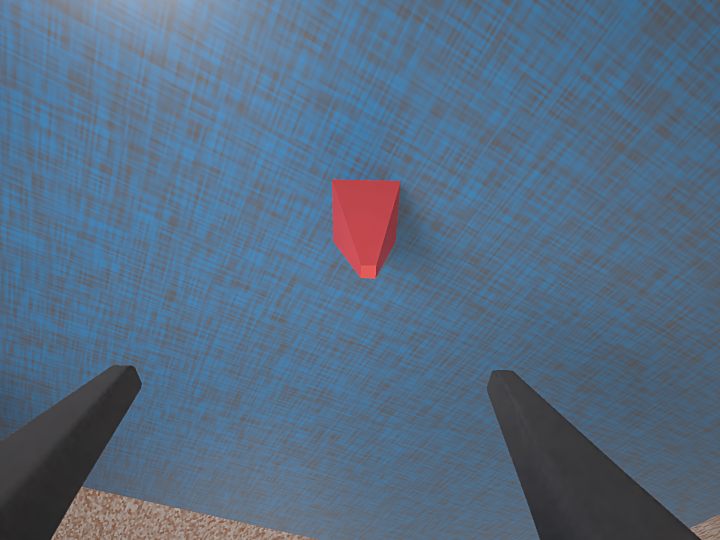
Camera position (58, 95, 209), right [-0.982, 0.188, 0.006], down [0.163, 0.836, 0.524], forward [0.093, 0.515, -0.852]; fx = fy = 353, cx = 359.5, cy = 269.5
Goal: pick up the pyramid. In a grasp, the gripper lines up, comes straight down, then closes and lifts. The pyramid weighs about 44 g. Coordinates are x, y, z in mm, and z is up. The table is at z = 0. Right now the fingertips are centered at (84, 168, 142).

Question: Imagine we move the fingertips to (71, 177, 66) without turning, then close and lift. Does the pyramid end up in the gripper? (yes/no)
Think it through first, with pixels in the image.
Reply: Open fingertips: (259, 259) and (466, 263)
Their height above the table: 66 mm
Way in: clear.
The fingers overlap it by 5 mm from their tips.
Width at the pads: 9 mm
Once gripped, the pads press on it about 15° from head-on.
Weight: about 44 g
Center of mass: (366, 226), 2 mm horizontally from the middle of where it's gripped
The pads can hold that.
Answer: yes

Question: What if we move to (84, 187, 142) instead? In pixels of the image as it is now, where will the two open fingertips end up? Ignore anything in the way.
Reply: (170, 417) and (489, 421)

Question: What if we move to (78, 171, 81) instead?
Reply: (230, 267) and (458, 271)

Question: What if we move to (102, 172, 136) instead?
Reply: (100, 377) and (422, 381)

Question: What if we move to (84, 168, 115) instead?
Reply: (180, 313) and (464, 318)

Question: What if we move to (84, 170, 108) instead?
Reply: (189, 305) and (459, 309)

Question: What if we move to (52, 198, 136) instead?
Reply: (284, 411) and (579, 414)

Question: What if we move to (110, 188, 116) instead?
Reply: (138, 368) and (397, 371)

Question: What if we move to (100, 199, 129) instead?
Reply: (157, 411) and (430, 414)
